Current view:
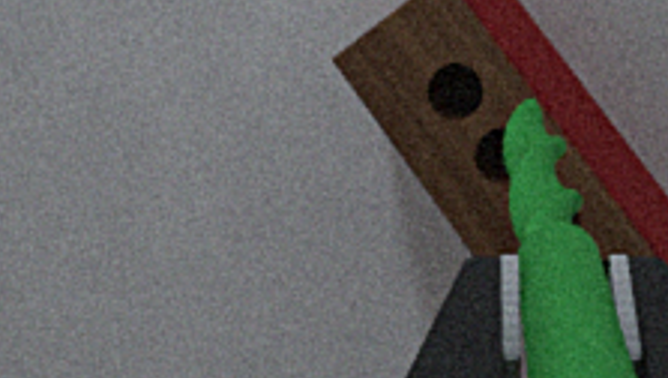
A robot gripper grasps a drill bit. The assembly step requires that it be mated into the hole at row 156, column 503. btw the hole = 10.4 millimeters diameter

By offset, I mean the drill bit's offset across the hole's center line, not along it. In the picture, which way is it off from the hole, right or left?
right
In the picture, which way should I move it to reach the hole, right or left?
left
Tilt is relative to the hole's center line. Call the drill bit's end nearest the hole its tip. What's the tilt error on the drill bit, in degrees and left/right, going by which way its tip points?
4° left
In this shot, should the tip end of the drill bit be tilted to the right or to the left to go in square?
It should be tilted to the right.
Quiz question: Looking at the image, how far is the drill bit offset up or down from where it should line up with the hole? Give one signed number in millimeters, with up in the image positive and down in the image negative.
+6 mm
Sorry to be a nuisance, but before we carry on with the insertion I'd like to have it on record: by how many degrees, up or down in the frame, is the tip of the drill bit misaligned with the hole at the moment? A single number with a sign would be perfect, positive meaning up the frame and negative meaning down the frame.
+12°
